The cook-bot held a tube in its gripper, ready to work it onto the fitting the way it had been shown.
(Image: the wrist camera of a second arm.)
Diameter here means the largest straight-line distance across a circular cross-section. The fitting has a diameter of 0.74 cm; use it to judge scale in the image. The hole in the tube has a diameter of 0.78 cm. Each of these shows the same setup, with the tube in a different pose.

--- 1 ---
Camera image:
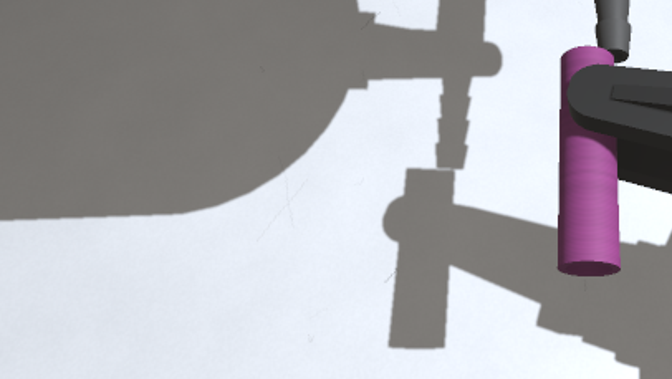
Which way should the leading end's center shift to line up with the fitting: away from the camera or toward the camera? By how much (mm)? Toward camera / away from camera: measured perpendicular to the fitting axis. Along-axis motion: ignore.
0 mm
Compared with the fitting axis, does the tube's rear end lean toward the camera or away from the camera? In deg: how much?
away, 1 degree
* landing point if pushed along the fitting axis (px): (587, 57)

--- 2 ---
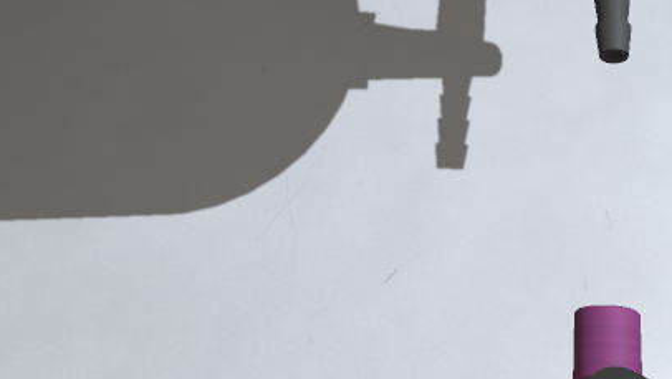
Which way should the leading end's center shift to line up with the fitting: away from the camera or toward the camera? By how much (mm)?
0 mm
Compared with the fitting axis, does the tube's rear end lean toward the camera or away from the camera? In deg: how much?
toward, 1 degree
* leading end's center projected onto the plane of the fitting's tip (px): (601, 57)

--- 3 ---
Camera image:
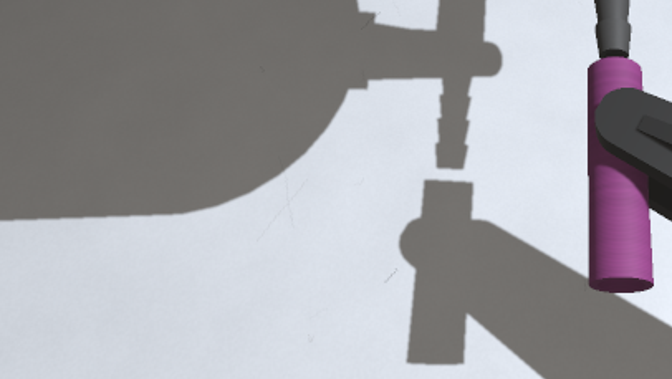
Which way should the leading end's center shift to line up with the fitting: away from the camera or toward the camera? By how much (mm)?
0 mm
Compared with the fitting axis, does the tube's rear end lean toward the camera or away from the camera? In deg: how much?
0 degrees
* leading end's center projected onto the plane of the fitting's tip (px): (613, 56)

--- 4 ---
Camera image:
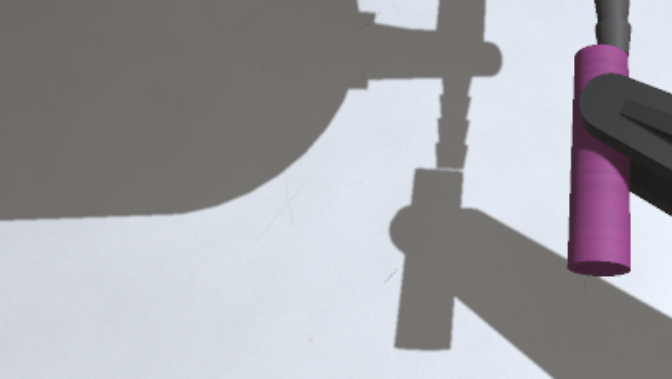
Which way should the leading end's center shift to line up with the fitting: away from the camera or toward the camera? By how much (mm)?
0 mm
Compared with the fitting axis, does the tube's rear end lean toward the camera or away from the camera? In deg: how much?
away, 1 degree
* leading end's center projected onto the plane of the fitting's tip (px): (601, 55)

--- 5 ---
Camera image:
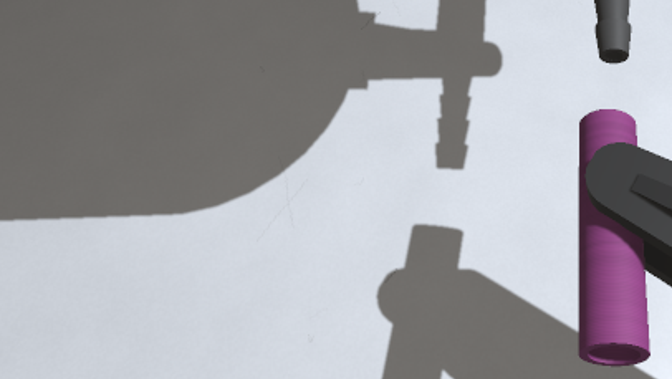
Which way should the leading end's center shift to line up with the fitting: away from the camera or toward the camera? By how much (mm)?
0 mm
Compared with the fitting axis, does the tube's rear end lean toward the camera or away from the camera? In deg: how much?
toward, 8 degrees
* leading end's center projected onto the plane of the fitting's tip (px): (605, 55)
